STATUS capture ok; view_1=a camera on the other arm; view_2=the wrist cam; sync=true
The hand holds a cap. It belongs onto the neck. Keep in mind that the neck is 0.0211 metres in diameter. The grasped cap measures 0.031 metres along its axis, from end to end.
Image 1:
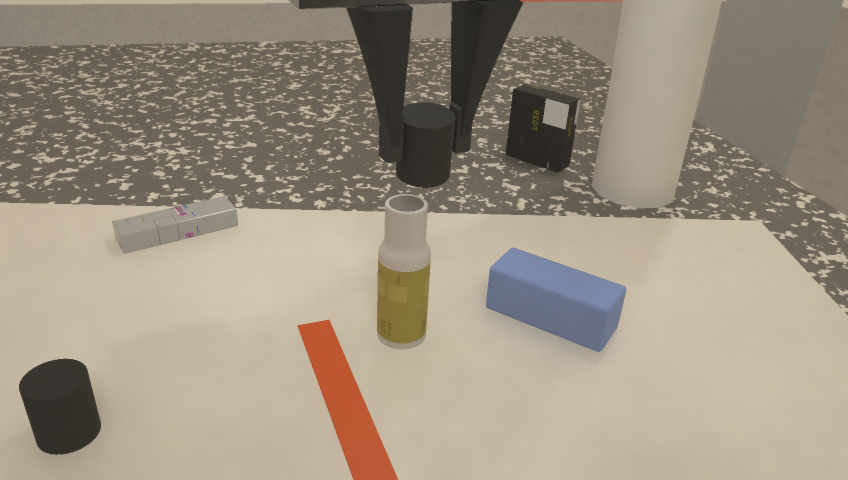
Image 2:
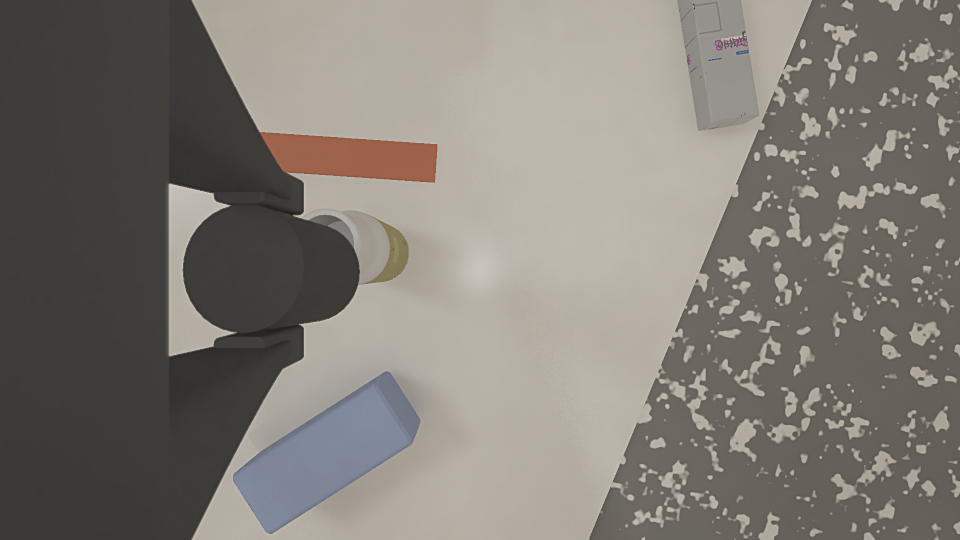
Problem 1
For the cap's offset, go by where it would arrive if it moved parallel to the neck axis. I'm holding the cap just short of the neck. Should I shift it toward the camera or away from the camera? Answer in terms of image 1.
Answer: I should shift it toward the camera.
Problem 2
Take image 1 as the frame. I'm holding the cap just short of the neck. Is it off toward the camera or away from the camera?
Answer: It's off away from the camera.
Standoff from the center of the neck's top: 14.2 mm
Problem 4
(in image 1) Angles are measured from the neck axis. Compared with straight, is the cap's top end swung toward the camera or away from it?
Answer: The top end is swung toward the camera.
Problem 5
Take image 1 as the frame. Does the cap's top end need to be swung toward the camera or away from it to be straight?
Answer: The top end needs to be swung away from the camera.
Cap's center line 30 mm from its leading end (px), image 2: (246, 268)
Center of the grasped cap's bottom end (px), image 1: (422, 173)
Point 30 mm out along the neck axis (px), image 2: (283, 236)
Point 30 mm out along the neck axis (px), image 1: (408, 146)
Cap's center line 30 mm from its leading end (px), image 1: (426, 117)
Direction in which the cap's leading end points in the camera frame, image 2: [0.11, 0.04, 0.99]
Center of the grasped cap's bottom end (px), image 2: (313, 272)
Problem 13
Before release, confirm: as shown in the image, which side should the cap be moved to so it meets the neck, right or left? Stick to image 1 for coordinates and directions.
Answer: Left
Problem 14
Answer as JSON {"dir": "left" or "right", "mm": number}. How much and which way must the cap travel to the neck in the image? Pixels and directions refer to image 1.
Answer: {"dir": "left", "mm": 7.3}
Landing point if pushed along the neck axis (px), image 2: (329, 272)
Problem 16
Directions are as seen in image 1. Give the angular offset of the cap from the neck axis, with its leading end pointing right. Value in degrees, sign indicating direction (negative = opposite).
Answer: -1
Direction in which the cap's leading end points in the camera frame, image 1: [-0.06, 0.79, 0.60]
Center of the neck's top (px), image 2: (325, 243)
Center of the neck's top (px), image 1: (406, 203)
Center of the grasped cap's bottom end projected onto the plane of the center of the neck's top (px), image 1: (421, 199)
